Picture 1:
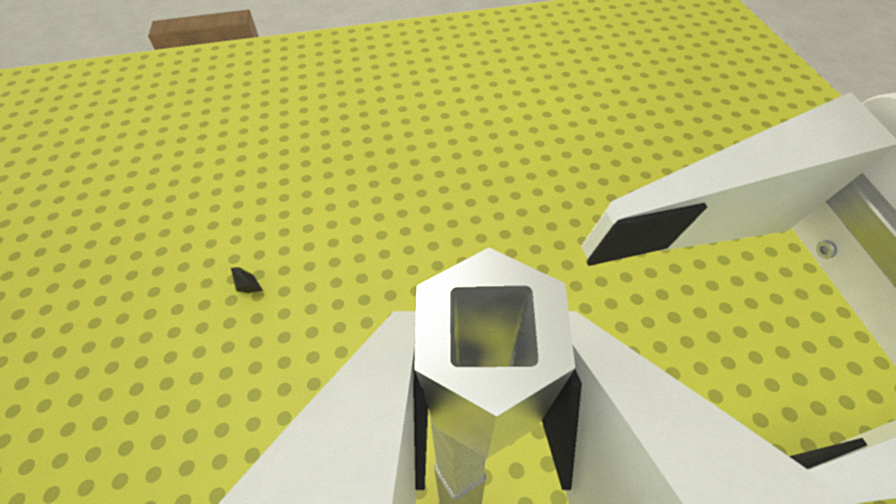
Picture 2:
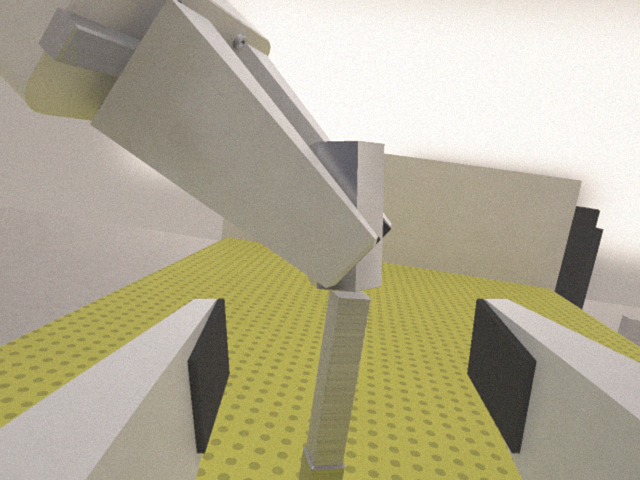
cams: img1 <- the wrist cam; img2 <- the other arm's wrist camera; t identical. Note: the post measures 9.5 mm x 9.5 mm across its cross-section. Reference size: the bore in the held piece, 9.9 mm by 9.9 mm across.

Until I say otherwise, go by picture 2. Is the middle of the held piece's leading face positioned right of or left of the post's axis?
Left

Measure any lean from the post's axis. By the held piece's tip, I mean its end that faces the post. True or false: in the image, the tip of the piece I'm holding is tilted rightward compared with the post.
True

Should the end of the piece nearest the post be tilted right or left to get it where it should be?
left

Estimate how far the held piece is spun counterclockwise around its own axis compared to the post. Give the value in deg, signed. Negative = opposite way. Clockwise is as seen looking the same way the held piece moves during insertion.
-33

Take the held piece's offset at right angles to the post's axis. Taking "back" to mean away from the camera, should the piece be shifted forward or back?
back

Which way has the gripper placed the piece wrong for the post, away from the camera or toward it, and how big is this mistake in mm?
Toward the camera, 4.2 mm.

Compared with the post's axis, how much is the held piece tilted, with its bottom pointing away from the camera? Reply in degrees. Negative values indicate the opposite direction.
-3

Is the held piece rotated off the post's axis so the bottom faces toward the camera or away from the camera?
Toward

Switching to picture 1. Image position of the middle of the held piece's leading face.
(484, 398)

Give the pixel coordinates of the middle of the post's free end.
(459, 398)

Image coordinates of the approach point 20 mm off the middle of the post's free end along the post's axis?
(459, 351)

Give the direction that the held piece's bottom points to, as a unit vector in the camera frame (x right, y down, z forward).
[0.05, 0.47, 0.88]

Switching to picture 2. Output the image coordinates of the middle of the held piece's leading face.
(344, 284)

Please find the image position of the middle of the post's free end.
(350, 293)

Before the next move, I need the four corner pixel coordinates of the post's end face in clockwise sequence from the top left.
(329, 287), (359, 289), (371, 299), (339, 297)

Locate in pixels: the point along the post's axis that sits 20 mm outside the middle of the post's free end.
(361, 224)

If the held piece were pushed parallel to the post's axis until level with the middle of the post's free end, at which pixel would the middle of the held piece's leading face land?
(342, 296)

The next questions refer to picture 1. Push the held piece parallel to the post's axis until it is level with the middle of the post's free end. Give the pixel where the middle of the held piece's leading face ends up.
(484, 405)

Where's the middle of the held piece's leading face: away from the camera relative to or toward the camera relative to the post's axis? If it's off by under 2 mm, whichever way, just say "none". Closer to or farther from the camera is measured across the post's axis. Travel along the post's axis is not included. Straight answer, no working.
none

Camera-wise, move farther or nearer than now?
Farther
